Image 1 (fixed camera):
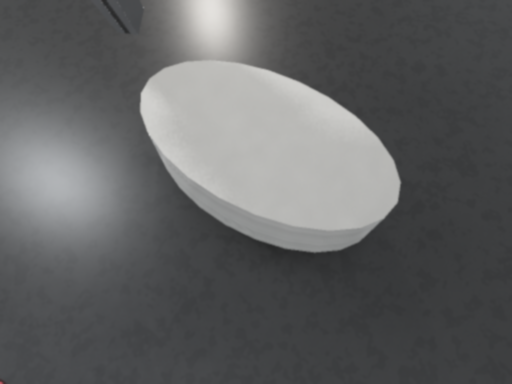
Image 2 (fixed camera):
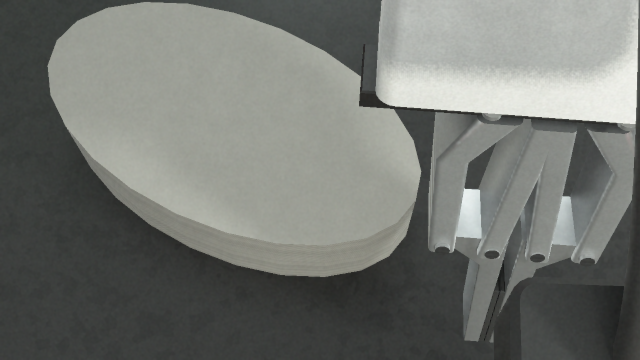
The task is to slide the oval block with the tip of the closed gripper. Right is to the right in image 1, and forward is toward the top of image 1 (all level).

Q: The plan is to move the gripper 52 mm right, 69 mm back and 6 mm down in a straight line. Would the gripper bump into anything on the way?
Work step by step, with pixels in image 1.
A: Path of the gripper's tip: (131, 20) to (204, 110)
Height above the table: 46 mm to 40 mm
After 36 mm, a finger hits the oval block at (165, 68).
Answer: Yes
